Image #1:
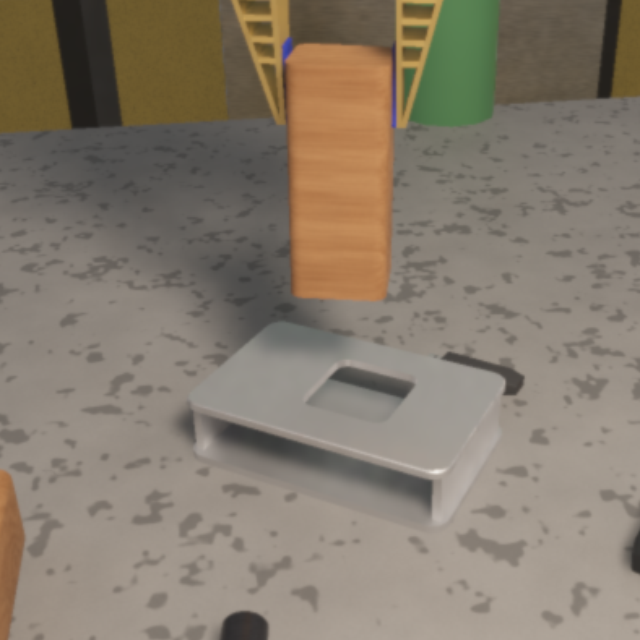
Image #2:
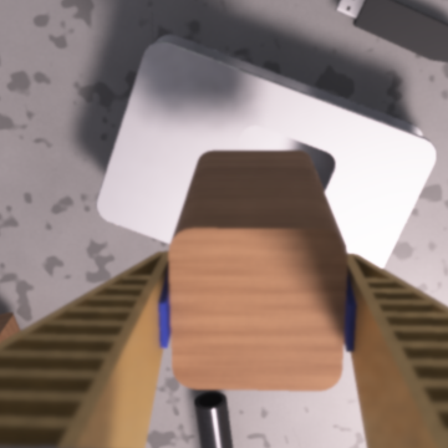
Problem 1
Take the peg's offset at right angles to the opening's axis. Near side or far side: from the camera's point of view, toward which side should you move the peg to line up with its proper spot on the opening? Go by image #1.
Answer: Near side
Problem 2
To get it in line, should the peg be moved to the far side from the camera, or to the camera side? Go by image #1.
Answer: To the camera side, 6.0 mm.
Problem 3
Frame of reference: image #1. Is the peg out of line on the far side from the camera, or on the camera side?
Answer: On the far side from the camera, 6.0 mm.
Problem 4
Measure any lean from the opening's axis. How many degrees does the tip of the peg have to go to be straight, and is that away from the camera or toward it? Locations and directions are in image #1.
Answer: 3.0°, away from the camera
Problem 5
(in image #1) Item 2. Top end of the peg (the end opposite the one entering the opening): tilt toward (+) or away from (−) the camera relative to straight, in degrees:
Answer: -3.0°
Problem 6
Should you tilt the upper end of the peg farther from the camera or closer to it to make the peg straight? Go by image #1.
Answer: closer
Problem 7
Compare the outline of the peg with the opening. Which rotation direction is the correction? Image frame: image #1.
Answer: Clockwise
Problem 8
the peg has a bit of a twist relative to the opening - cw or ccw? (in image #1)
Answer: ccw
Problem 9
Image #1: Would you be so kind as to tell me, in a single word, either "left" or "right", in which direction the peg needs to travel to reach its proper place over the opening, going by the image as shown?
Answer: right
